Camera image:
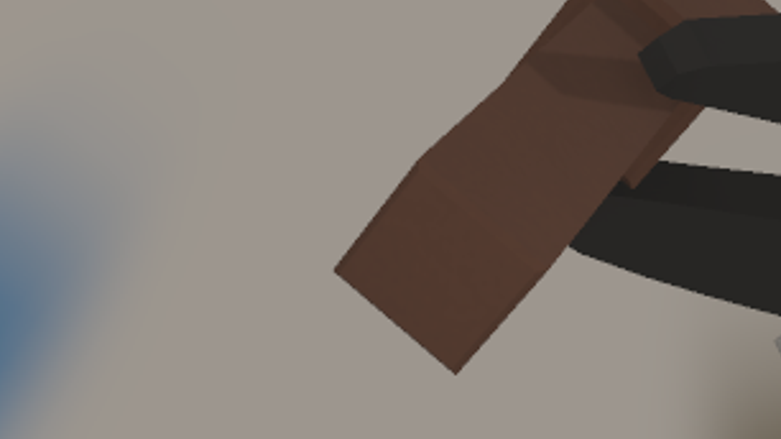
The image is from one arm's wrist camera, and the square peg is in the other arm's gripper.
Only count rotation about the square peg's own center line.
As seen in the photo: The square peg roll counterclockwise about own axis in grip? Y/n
yes

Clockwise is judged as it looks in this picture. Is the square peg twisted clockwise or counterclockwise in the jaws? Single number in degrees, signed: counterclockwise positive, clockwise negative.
11

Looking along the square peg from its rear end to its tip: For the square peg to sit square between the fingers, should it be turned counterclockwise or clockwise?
counterclockwise
